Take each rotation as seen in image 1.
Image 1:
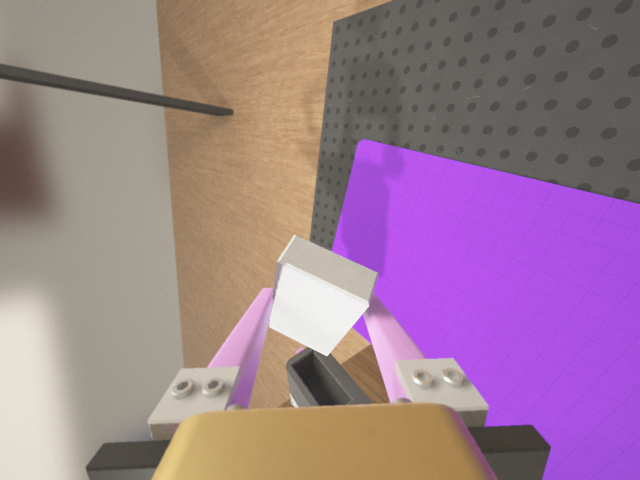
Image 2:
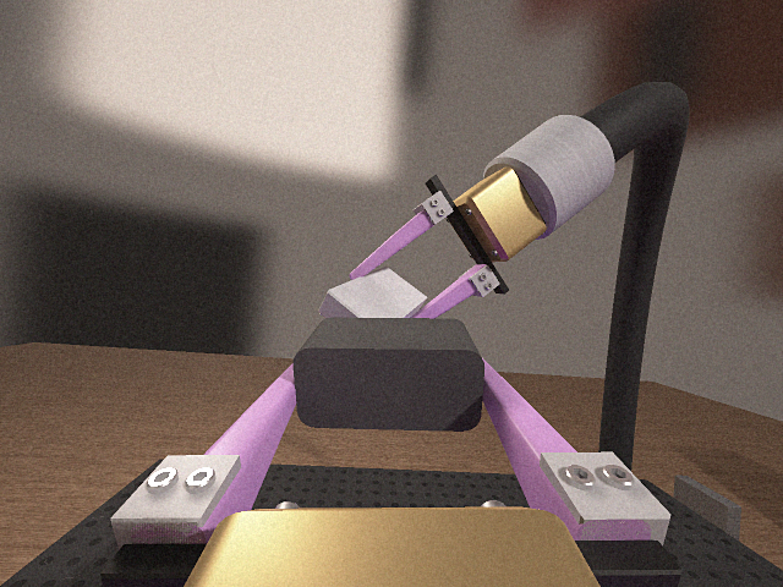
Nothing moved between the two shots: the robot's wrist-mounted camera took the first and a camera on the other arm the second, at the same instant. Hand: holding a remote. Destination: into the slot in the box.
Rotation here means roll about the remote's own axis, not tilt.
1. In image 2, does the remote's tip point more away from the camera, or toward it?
toward
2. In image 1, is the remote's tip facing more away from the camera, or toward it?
away
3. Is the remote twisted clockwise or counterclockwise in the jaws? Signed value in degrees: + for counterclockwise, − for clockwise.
-25
